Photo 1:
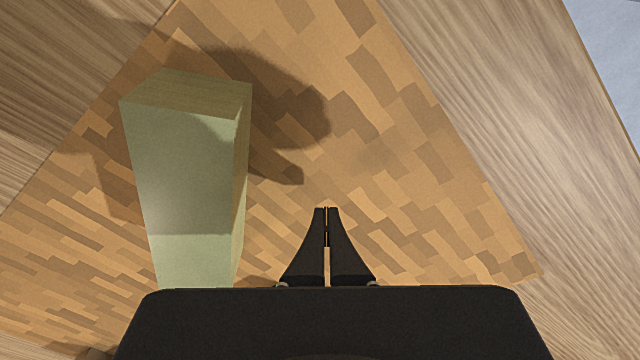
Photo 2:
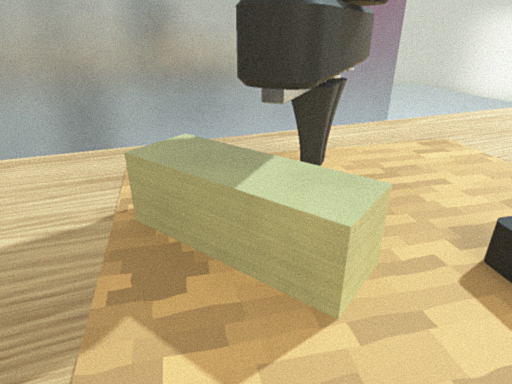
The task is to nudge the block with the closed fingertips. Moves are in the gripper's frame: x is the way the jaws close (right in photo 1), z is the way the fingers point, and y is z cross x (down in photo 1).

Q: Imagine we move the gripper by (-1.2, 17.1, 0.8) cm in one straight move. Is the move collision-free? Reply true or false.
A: true

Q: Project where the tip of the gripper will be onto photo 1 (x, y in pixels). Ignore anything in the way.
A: (315, 348)

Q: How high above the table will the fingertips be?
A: 1.1 cm

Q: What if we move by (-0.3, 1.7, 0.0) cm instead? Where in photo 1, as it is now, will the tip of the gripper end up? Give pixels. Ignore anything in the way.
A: (321, 236)

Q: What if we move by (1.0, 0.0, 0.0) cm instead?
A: (345, 214)

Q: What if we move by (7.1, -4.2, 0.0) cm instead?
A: (483, 142)
